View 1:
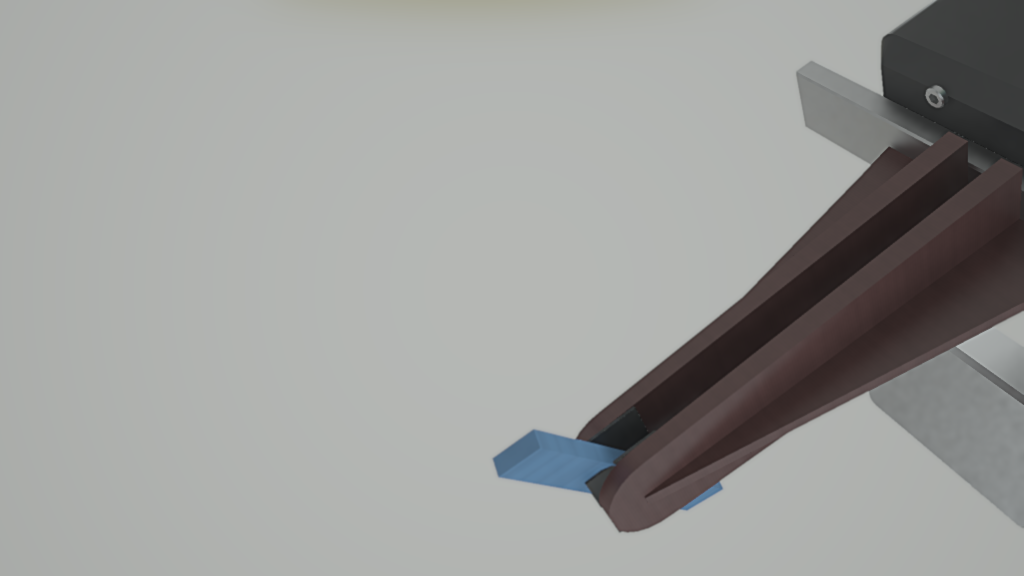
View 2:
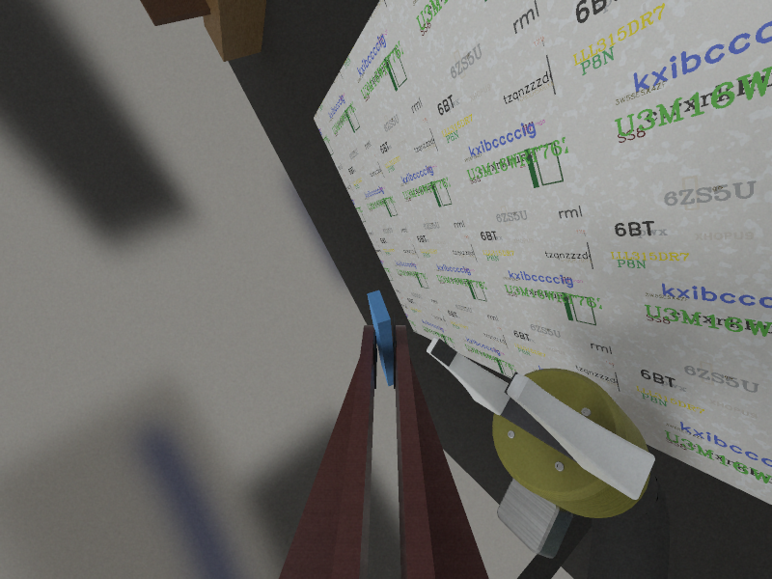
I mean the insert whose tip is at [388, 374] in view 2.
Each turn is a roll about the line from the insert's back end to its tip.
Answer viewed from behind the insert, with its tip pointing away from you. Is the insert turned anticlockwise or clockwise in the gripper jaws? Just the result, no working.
Anticlockwise

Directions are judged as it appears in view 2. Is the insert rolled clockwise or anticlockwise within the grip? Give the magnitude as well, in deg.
Anticlockwise, 18°

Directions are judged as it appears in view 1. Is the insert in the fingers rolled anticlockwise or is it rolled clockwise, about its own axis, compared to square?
Clockwise
